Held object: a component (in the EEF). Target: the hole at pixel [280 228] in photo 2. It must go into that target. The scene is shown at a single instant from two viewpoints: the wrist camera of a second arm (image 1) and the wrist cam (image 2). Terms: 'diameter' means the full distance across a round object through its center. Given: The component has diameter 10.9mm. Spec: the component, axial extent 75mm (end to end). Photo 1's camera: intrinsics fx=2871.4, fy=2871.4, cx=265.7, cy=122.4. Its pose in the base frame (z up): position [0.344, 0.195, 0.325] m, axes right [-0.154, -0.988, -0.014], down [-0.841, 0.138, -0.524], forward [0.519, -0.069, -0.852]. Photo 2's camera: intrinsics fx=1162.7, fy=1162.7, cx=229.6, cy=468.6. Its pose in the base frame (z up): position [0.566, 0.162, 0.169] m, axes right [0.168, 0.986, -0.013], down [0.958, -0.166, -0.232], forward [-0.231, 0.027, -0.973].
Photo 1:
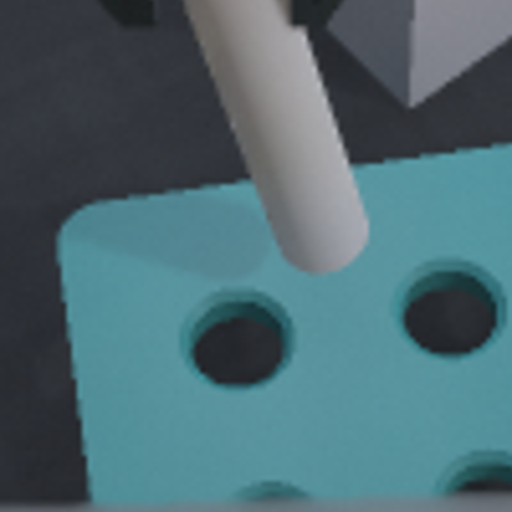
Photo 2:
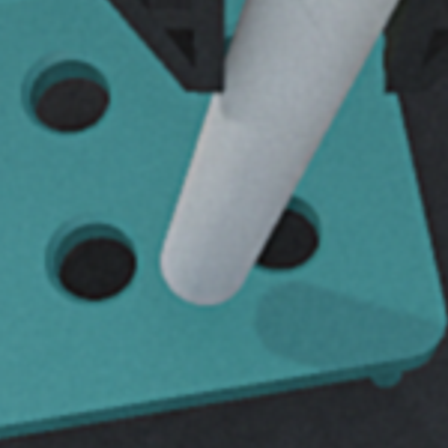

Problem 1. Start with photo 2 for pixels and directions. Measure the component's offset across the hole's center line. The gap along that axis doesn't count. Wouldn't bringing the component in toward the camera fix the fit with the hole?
No
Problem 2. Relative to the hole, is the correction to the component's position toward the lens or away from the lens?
Away from the lens
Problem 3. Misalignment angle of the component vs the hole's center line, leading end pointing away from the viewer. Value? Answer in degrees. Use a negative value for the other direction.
2
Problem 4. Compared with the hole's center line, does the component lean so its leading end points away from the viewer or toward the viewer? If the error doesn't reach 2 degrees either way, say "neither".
Away
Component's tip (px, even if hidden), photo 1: (323, 236)
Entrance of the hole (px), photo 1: (237, 339)
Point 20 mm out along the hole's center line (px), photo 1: (233, 257)
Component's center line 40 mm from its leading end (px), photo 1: (253, 41)
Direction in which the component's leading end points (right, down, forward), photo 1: [0.20, 0.55, 0.81]
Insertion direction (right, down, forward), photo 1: [0.01, 0.52, 0.85]
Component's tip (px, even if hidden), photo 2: (203, 265)
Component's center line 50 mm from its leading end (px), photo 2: (293, 57)
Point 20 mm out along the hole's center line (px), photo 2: (285, 155)
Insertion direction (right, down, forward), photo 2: [0.01, 0.23, 0.97]
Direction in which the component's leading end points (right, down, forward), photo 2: [-0.18, 0.19, 0.97]
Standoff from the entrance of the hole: 8.6 mm
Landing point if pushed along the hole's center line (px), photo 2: (205, 291)
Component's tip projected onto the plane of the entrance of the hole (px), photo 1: (323, 271)
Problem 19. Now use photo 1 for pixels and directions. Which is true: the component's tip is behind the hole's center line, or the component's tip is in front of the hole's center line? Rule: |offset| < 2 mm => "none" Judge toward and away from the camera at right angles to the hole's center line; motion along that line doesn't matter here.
Behind
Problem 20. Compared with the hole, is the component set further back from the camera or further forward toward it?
Further back
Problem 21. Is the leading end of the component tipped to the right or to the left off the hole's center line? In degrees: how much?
Right, 11 degrees
